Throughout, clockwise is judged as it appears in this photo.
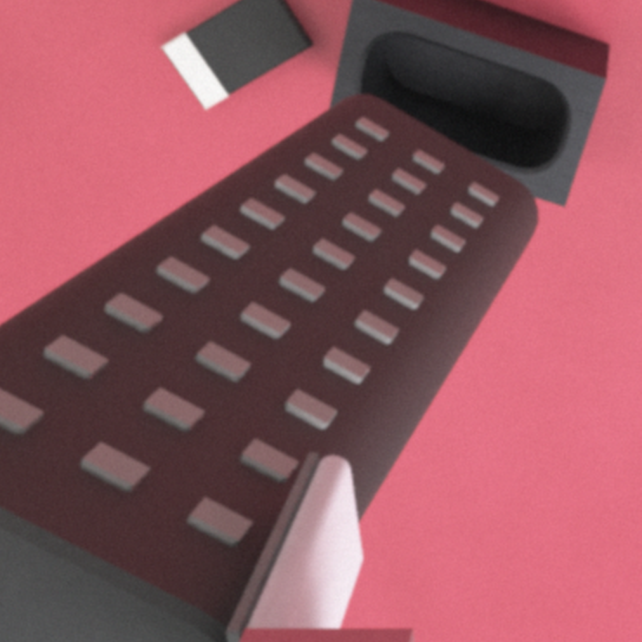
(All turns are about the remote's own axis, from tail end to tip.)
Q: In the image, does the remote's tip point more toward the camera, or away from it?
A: away

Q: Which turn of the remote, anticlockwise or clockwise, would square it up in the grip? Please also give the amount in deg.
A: 30° anticlockwise

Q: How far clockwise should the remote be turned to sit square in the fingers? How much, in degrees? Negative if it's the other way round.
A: -30
